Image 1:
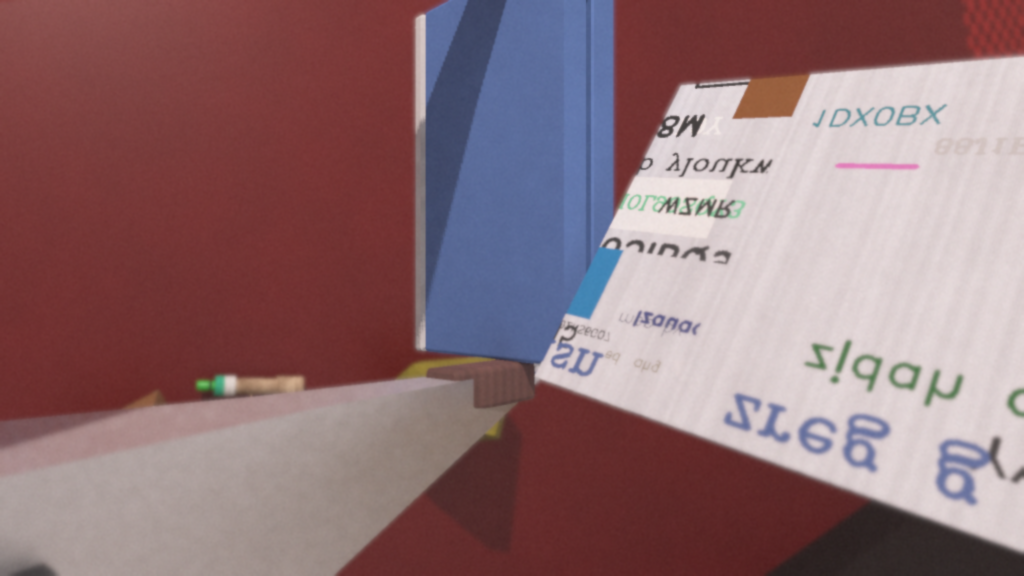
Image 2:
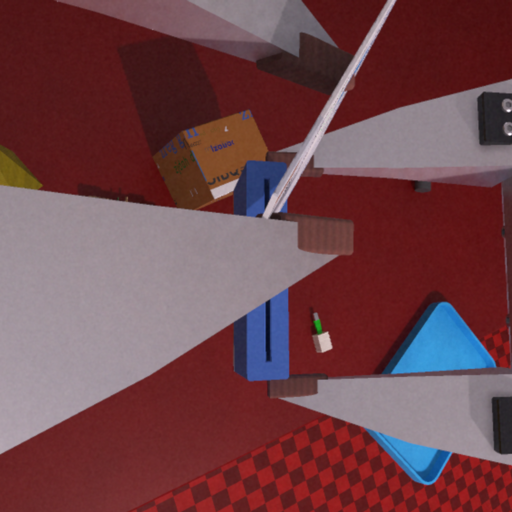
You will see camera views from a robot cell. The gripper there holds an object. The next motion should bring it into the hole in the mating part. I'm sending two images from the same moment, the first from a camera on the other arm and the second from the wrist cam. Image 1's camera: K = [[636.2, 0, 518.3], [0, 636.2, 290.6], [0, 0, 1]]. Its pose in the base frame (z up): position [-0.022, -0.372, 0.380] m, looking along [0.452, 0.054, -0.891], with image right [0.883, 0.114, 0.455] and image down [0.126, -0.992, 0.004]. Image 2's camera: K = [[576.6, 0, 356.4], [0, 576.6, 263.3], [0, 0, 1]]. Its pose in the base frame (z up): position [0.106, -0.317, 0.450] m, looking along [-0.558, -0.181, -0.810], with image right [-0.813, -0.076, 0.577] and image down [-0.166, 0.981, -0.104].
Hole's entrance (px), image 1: (589, 158)
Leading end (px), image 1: (613, 222)
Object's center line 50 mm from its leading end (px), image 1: (1012, 262)
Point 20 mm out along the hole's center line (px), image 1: (704, 136)
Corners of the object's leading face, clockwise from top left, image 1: (676, 91), (678, 95), (541, 369), (537, 367)
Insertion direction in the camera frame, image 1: [-0.70, 0.00, 0.71]
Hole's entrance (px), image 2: (267, 268)
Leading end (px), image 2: (266, 231)
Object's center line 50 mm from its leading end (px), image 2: (304, 158)
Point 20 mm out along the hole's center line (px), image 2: (279, 260)
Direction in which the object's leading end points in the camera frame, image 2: [-0.31, 0.26, 0.91]
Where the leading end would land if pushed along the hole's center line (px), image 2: (264, 234)
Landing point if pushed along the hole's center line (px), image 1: (593, 224)
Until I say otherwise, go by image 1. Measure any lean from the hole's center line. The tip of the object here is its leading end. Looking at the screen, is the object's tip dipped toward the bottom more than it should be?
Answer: No
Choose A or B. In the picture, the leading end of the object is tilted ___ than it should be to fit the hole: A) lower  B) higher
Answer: B
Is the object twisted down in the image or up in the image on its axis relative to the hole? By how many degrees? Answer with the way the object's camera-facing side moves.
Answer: Up, 30°
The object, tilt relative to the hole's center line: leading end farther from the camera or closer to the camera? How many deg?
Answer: Farther, 2°
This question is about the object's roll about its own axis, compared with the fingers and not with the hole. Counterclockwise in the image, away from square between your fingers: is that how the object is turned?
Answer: No
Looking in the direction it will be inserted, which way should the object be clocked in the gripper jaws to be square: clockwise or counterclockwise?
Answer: Counterclockwise
